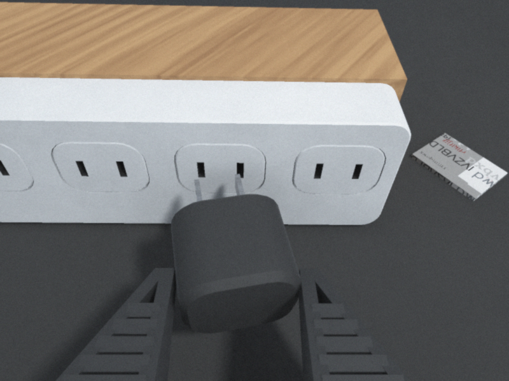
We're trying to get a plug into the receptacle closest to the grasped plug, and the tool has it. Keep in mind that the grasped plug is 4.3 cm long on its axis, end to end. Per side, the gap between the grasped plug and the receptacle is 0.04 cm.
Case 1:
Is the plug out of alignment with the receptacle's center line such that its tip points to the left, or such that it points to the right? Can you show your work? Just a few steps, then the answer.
Tip at (217, 182)
30 mm back along its center line: (233, 263)
If it were straight, that would be at (211, 265)
The difference has a component of 21.6 px to the right
At about 3.71 px/mm, that's 21.6 / 3.71 = 5.8 mm
Its tail end leans asin(5.8 / 30) = 11° that way, so its tip points to the left
=> left

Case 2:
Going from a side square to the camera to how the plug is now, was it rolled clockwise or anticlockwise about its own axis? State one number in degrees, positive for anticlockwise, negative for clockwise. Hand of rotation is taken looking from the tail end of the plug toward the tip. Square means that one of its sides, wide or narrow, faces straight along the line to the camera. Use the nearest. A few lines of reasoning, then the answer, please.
Across its tip, its midline runs from (194, 185) to (239, 179)
Square to the camera, that would run from (195, 187) to (239, 178)
So it's rolled about 5° clockwise
=> -5
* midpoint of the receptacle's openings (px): (220, 170)
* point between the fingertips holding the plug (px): (237, 273)
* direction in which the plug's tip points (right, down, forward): [-0.20, -0.74, 0.64]
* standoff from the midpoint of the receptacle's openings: 5.6 mm
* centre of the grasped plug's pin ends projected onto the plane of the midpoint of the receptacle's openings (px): (218, 170)
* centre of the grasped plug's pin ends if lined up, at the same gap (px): (219, 183)
